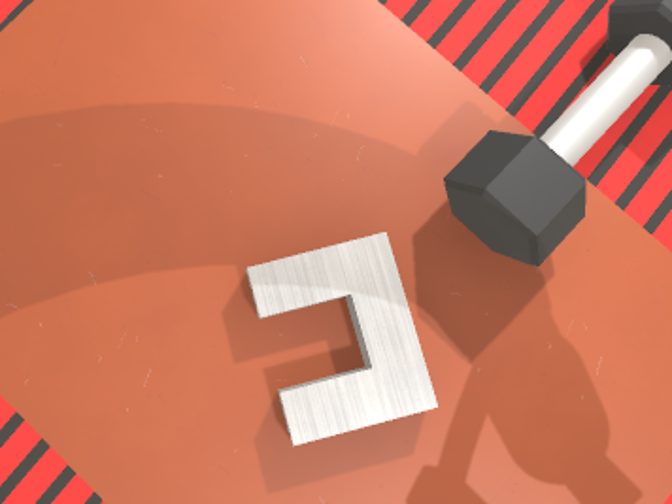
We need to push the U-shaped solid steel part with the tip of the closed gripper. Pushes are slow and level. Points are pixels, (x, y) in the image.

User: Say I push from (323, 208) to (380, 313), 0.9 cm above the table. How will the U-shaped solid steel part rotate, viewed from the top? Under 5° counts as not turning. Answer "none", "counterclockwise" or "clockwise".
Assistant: clockwise
